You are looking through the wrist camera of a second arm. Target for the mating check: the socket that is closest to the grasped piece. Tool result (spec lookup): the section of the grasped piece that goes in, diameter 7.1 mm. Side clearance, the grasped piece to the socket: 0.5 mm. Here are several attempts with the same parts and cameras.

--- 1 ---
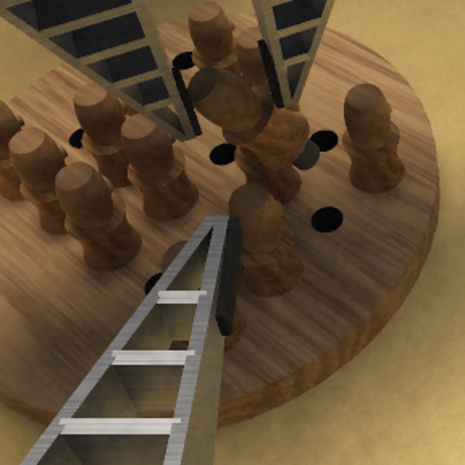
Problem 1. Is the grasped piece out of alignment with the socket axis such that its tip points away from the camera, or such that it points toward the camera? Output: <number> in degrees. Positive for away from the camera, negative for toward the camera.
5

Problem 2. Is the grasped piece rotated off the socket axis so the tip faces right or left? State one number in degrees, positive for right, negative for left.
29

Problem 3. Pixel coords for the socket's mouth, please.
[327, 219]

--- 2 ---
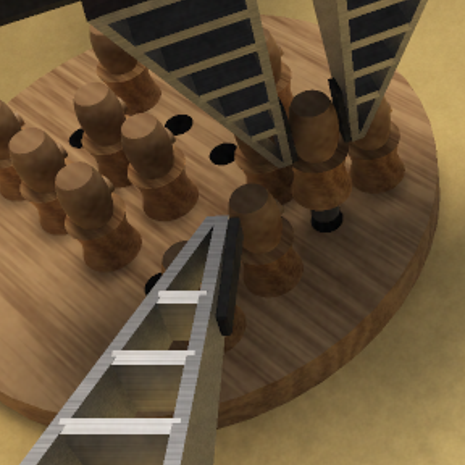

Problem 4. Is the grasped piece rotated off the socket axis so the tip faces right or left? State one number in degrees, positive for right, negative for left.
-4

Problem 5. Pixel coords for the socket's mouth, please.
[327, 219]

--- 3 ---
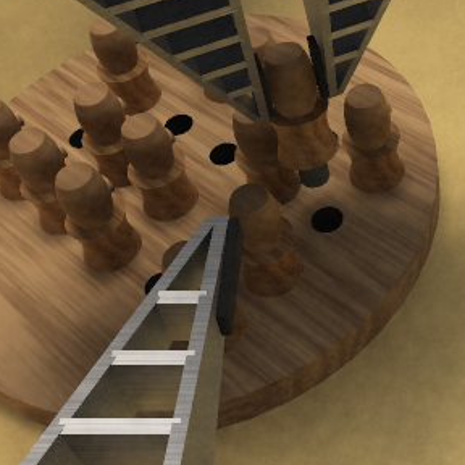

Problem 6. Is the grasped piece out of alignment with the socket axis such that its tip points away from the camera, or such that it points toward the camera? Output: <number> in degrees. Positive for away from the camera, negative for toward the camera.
-7

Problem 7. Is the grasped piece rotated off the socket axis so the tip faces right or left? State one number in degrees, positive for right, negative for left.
0

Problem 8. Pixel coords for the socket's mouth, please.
[327, 219]

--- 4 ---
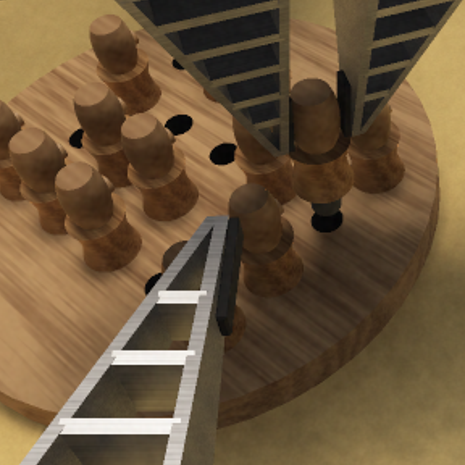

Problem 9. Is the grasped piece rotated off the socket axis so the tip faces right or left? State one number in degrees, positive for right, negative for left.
-3

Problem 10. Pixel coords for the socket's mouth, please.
[327, 219]

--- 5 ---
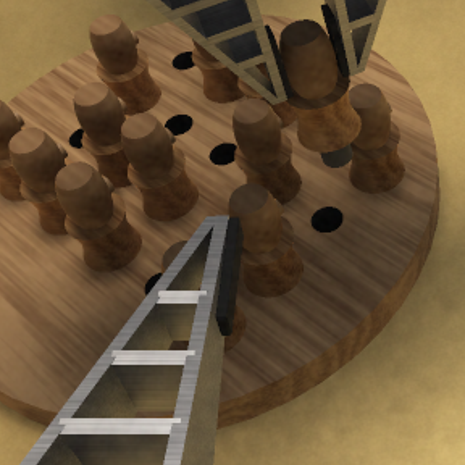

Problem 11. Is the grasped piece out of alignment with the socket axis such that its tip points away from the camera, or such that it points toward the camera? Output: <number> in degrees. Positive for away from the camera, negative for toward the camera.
-3

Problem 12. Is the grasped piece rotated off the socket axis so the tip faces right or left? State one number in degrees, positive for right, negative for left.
3

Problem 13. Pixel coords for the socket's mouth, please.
[327, 219]
